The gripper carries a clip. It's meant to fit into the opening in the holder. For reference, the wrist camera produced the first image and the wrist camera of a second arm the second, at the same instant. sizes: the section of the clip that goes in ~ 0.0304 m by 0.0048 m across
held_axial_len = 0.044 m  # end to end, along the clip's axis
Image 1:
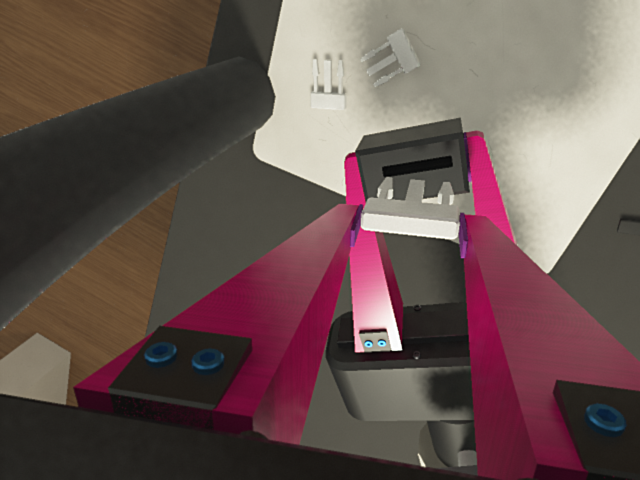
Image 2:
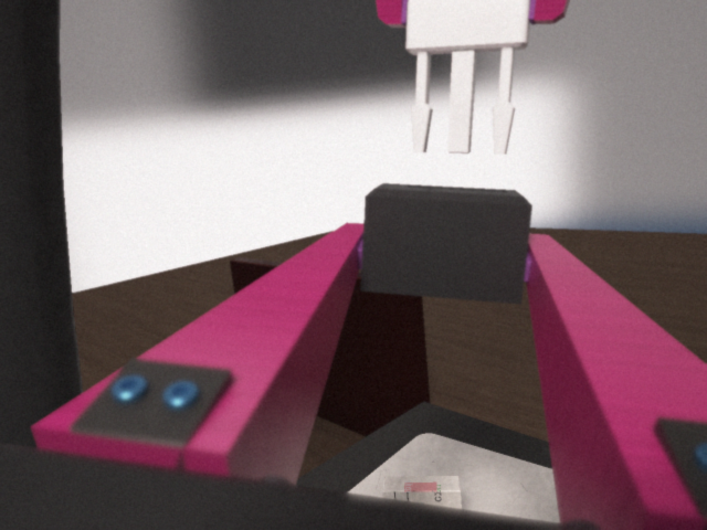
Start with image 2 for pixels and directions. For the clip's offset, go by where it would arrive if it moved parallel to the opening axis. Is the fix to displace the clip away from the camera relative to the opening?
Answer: Yes
